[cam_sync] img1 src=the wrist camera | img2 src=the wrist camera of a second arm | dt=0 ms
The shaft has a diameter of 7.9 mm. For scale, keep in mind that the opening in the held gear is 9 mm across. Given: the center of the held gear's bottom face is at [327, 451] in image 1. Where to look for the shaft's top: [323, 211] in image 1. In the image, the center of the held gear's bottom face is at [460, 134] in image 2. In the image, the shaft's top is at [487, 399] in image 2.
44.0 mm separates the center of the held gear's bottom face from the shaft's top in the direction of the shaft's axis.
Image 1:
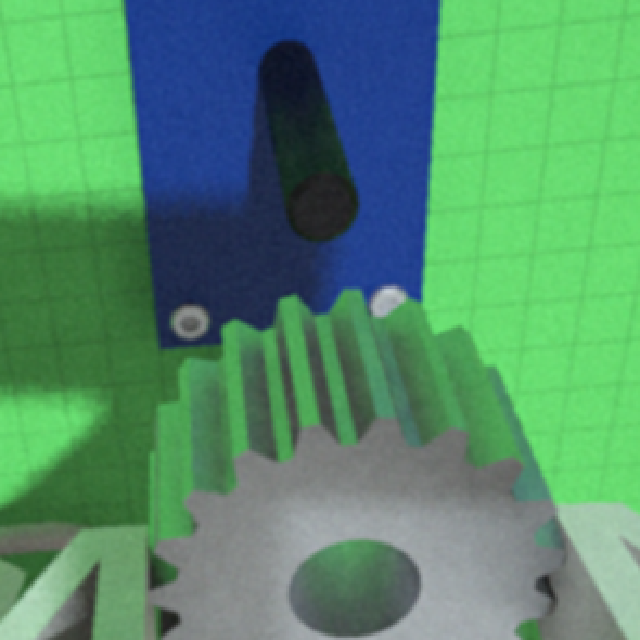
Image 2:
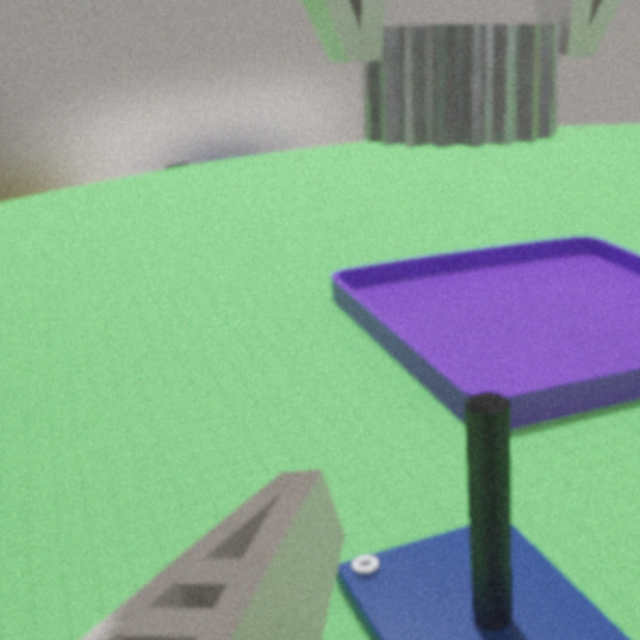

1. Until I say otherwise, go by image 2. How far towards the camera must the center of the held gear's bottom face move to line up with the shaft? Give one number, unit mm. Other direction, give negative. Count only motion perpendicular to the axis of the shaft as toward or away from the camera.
-2.1

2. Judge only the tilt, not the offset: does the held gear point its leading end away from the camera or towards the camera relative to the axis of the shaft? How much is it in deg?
0°

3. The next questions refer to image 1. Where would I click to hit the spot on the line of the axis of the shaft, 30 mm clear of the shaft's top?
[360, 354]

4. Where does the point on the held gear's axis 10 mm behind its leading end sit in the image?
[342, 530]

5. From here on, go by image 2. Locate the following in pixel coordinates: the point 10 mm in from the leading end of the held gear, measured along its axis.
[460, 68]

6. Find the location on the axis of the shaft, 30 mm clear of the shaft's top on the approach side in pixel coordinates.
[486, 222]

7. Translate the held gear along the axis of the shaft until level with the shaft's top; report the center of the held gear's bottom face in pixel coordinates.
[464, 405]

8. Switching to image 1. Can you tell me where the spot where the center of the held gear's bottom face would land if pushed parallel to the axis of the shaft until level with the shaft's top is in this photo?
[282, 217]

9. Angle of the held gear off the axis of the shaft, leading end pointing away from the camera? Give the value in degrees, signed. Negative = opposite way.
0

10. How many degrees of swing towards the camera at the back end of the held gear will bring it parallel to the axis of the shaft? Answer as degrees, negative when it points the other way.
0
